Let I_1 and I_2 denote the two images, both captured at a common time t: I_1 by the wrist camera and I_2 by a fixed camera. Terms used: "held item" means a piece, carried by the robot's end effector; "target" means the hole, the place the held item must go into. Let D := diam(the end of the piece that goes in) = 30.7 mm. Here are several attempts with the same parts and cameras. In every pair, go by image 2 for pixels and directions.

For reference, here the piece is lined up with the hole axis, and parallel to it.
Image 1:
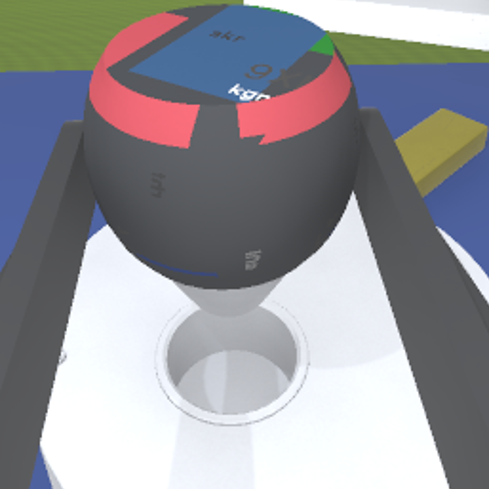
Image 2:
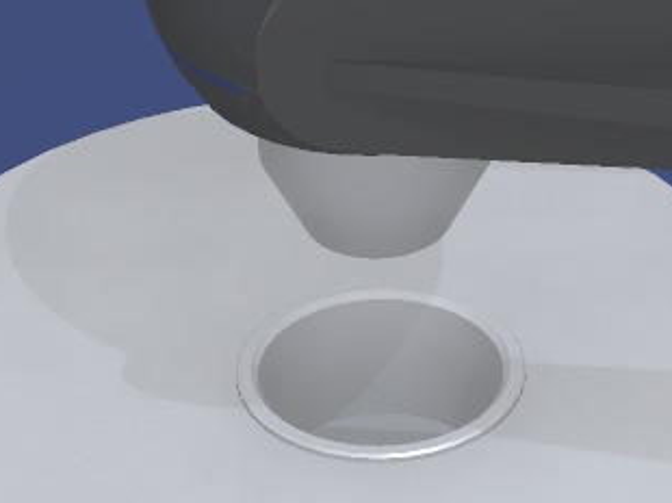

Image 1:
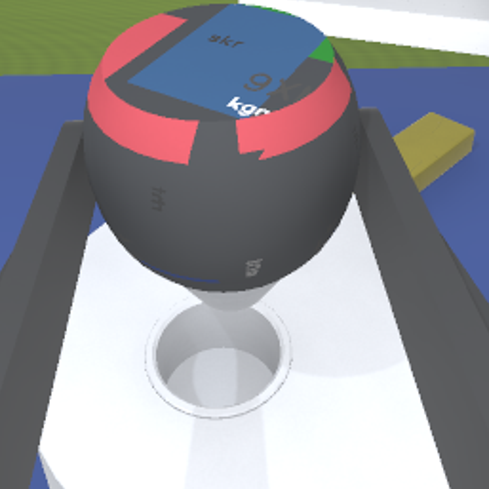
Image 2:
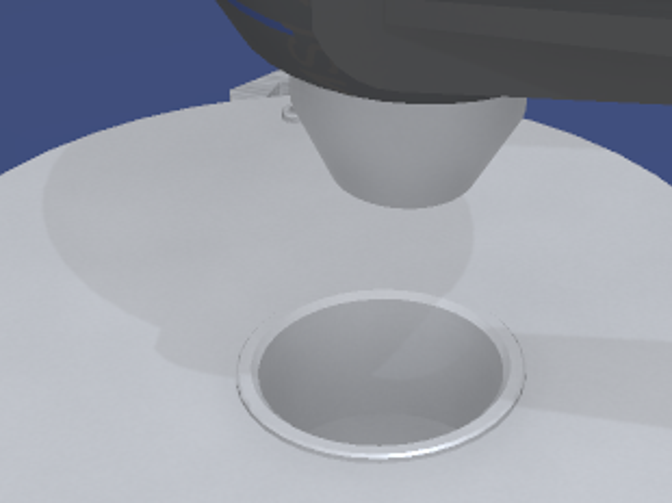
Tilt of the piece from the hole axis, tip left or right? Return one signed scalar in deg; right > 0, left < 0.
-3.7
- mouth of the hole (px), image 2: (380, 363)
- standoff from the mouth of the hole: 29.5 mm
